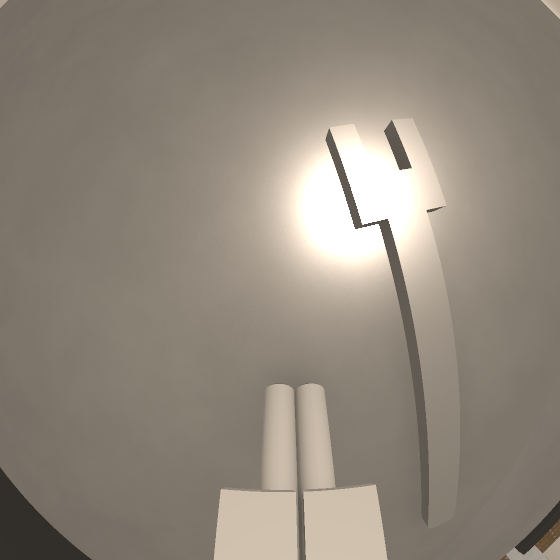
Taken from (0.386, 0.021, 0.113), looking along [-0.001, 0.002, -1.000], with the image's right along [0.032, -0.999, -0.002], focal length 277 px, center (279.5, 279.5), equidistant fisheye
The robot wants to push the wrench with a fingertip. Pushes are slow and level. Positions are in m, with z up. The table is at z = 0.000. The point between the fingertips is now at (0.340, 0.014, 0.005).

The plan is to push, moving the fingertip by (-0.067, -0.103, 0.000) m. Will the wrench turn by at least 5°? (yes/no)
yes

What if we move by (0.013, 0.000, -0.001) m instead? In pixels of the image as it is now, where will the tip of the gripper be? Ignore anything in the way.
(295, 362)

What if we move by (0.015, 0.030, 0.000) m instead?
(222, 354)

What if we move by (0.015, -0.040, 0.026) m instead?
(417, 376)
